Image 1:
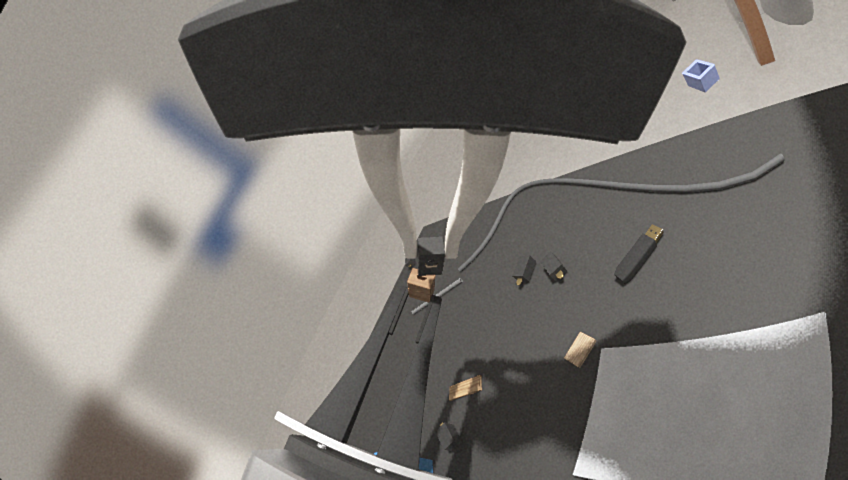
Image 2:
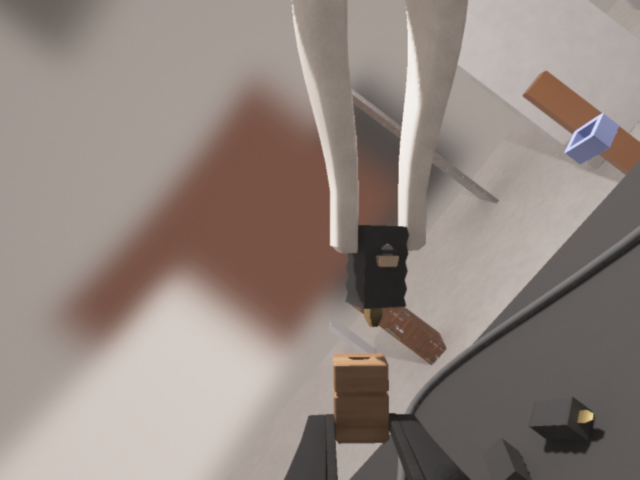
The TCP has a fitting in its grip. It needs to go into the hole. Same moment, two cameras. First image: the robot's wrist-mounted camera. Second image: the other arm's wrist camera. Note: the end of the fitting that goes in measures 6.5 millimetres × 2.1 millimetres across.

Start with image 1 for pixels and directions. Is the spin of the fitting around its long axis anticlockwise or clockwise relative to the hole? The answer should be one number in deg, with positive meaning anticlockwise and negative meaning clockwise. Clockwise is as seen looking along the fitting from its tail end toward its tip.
23
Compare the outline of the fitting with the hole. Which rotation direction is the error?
Counterclockwise
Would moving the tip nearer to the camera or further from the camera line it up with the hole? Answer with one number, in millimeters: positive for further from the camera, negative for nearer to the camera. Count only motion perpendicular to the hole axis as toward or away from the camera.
1.0
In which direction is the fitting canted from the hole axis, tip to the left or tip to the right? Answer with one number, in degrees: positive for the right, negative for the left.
-2
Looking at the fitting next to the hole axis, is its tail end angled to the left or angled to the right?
right
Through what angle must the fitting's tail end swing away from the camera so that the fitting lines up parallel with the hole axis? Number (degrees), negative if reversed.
3
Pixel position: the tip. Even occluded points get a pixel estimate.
[428, 272]
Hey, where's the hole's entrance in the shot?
[421, 278]
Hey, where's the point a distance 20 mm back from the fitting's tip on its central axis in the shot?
[430, 256]
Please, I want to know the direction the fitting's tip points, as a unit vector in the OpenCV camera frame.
[-0.04, 0.54, 0.84]
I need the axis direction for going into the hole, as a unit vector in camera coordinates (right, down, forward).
[-0.01, 0.58, 0.82]
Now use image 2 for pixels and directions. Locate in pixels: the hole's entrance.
[359, 358]
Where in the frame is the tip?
[374, 326]
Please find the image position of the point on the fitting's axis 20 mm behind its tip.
[376, 262]
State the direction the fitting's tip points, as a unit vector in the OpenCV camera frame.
[-0.03, 1.00, 0.04]
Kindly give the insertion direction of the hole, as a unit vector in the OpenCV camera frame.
[0.01, 1.00, 0.00]
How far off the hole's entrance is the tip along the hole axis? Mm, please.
9.6 mm
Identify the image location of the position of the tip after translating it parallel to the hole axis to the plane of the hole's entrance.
[374, 357]
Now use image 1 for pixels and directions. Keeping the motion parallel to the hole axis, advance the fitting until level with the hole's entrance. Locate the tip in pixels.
[428, 279]
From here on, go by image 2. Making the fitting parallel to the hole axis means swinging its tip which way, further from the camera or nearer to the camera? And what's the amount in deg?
2° nearer
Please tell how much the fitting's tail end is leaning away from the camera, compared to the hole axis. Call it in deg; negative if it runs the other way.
-2
